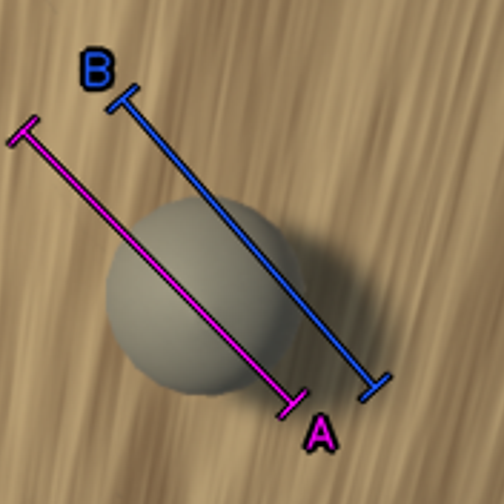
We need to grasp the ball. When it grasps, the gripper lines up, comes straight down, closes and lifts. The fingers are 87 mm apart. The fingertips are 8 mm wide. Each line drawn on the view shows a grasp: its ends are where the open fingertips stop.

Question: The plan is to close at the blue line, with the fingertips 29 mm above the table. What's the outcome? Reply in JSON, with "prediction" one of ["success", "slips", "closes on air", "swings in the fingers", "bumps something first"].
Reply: {"prediction": "slips"}
